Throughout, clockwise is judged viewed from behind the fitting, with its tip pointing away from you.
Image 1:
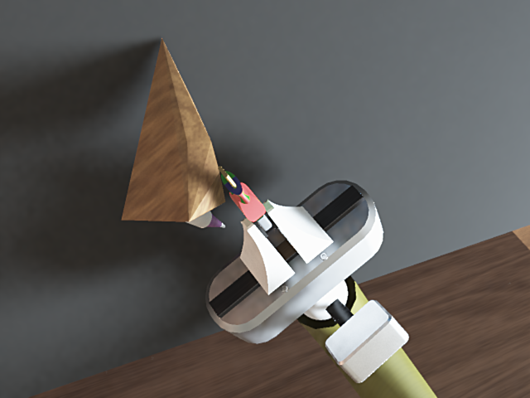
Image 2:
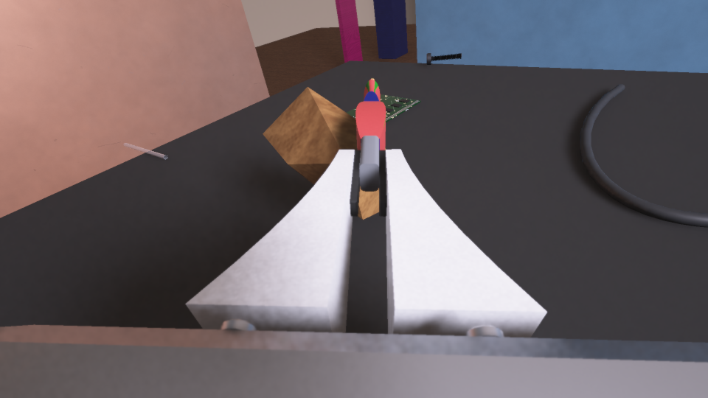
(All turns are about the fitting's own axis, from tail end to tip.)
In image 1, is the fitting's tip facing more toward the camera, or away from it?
Toward
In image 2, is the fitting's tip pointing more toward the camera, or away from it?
Away
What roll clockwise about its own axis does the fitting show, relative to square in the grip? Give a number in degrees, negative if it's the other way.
0.0
